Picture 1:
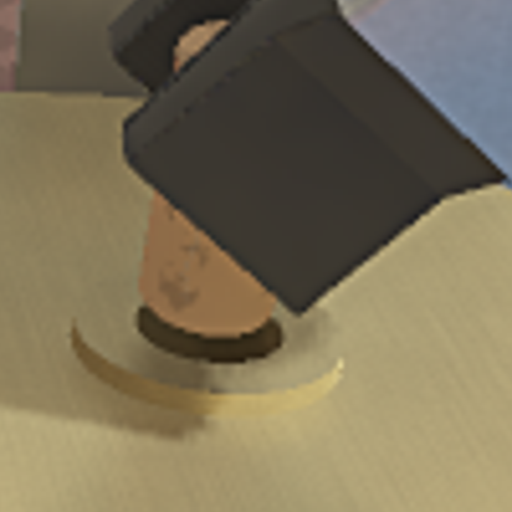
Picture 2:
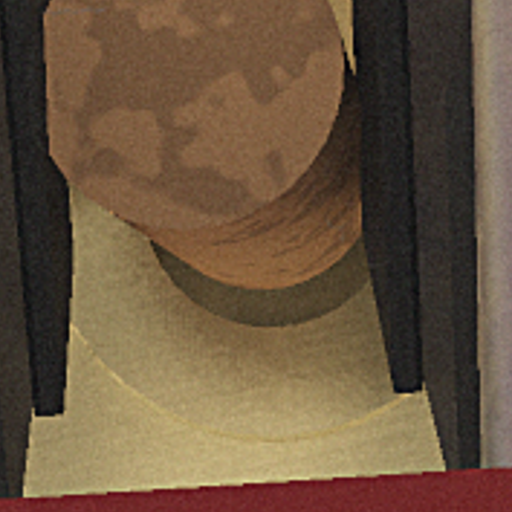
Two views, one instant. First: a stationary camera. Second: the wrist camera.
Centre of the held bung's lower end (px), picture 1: (206, 294)
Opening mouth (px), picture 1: (209, 327)
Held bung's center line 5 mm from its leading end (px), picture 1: (215, 254)
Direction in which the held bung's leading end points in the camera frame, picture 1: [-0.13, 0.75, 0.64]
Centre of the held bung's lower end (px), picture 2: (262, 171)
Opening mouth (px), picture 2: (268, 199)
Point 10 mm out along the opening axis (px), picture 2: (269, 159)
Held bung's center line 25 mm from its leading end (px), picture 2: (193, 79)
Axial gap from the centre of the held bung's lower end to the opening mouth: 4 mm
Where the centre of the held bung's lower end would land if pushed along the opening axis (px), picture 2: (262, 186)
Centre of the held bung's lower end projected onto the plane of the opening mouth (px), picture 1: (201, 328)
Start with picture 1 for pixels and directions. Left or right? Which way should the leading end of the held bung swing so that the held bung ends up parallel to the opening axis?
Right
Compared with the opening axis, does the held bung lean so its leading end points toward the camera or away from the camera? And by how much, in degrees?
Away, 8°
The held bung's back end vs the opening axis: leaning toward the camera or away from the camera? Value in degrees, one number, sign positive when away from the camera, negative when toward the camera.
-8
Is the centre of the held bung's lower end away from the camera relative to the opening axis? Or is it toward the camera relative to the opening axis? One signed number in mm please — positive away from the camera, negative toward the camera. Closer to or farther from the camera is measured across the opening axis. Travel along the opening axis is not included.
0
